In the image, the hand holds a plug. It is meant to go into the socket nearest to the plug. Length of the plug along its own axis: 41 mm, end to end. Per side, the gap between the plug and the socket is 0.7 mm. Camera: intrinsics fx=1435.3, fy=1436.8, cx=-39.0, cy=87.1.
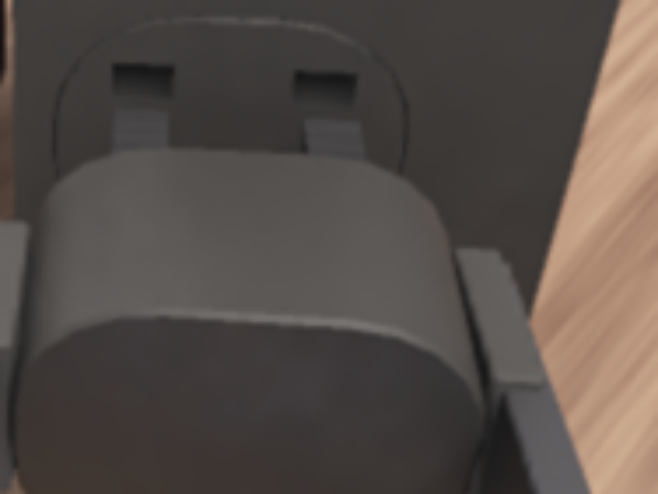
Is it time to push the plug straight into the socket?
Yes. It's lined up and straight, so guide it straight in.
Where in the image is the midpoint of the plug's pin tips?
(228, 187)
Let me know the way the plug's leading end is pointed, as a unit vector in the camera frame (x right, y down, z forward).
[0.12, -0.59, 0.80]
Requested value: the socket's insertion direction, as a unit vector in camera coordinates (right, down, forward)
[0.12, -0.59, 0.80]
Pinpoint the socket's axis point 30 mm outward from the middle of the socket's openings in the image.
(233, 314)
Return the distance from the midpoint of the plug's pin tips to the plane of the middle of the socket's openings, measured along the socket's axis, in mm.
8 mm
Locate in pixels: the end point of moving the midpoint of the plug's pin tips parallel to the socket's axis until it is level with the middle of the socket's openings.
(226, 145)
